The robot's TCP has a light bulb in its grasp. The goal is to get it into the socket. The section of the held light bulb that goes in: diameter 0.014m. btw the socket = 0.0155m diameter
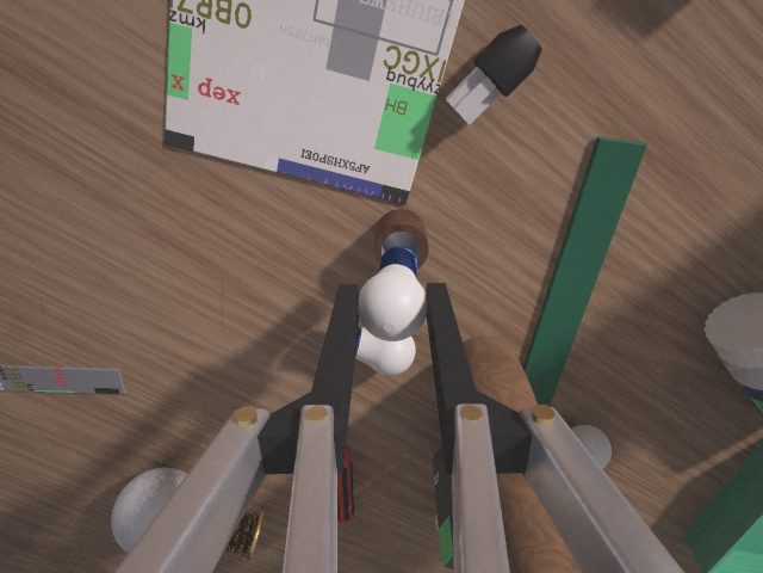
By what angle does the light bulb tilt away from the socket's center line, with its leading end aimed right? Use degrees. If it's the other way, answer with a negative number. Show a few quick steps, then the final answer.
Leading end at (399, 261)
30 mm back along its center line: (392, 308)
If it were straight, that would be at (400, 301)
The difference has a component of 8.9 px left
At about 3.12 px/mm, that's 8.9 / 3.12 = 2.9 mm
Its tail end leans asin(2.9 / 30) = 6° that way, so its leading end points right
=> +6
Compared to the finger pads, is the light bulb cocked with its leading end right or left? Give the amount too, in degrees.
Right, 6 degrees
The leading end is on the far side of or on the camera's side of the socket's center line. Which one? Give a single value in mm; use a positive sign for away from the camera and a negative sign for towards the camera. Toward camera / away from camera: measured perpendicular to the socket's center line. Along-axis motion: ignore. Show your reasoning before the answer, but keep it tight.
Leading end at (399, 261), socket at (401, 250)
Gap along the axis ≈ 8.8 mm
Pushed straight in, it lands at (399, 251)
Its miss has a component of 1.8 px away from the camera
Scale that way ≈ 2.35 px/mm
Offset = 1.8 / 2.35 = 0.8 mm
=> +0.8
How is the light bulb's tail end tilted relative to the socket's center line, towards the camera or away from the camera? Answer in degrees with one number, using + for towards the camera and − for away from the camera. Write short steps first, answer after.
If it were straight, the light bulb would be seen about 25° from end-on
It's seen about 30° from end-on
Its tail end leans 30 - 25 = 5° away from the camera, so its leading end points towards the camera
=> -5
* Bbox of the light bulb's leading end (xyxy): [382, 245, 417, 276]
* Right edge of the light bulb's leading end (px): (417, 261)
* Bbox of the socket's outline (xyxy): [381, 231, 421, 267]
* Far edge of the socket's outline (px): (401, 267)
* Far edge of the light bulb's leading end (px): (400, 276)
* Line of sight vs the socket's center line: 24 degrees
